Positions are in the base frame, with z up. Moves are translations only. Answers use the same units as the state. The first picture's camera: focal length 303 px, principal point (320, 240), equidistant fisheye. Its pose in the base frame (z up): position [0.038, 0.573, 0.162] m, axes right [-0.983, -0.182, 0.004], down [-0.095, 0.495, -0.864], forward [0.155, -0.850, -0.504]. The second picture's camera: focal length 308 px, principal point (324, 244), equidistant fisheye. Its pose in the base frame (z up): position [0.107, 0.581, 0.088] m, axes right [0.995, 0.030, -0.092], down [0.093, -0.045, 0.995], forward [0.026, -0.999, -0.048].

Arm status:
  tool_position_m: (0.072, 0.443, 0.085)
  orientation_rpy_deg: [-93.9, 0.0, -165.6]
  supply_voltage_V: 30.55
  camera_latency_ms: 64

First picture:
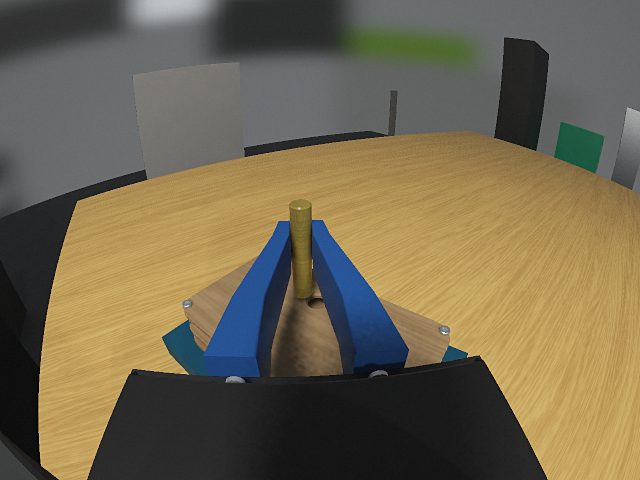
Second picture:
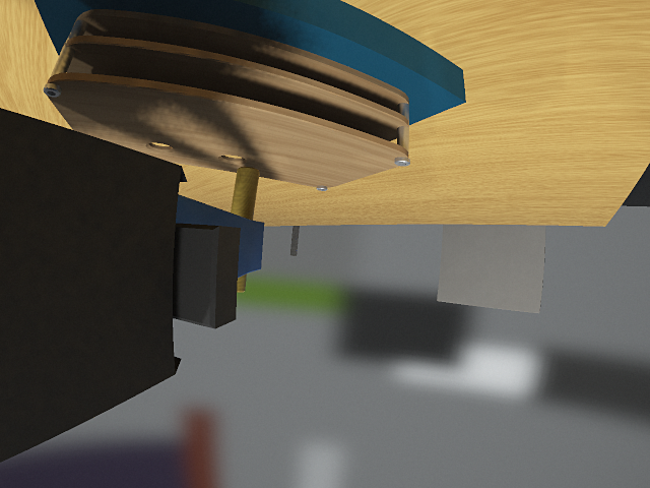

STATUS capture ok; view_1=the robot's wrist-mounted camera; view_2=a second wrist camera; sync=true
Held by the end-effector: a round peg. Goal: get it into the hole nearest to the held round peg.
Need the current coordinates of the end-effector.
(0.072, 0.443, 0.085)
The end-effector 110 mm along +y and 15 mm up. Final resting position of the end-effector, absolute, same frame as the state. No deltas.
(0.072, 0.553, 0.100)
